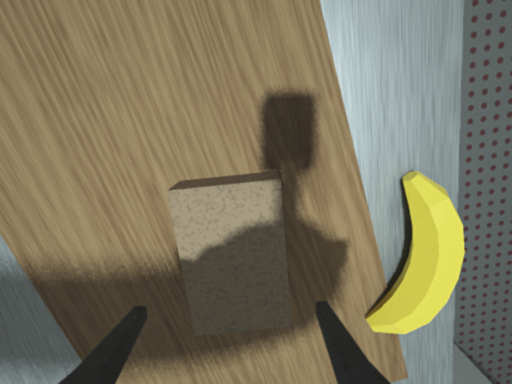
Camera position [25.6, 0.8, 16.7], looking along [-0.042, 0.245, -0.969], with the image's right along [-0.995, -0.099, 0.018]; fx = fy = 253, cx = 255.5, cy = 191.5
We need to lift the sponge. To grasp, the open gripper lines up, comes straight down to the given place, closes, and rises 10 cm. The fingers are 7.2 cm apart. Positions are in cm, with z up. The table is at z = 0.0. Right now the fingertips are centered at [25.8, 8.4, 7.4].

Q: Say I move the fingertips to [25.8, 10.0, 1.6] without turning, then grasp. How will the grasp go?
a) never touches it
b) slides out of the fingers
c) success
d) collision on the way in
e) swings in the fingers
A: c

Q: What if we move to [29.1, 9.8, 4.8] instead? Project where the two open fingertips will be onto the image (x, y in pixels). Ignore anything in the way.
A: [104, 294] and [239, 291]

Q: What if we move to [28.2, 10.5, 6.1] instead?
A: [107, 323] and [253, 320]

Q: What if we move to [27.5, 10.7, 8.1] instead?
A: [99, 366] and [271, 361]

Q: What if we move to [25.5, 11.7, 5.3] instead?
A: [167, 336] and [300, 332]

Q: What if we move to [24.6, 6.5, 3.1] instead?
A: [196, 230] and [321, 228]

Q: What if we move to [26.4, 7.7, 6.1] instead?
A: [145, 277] and [298, 273]
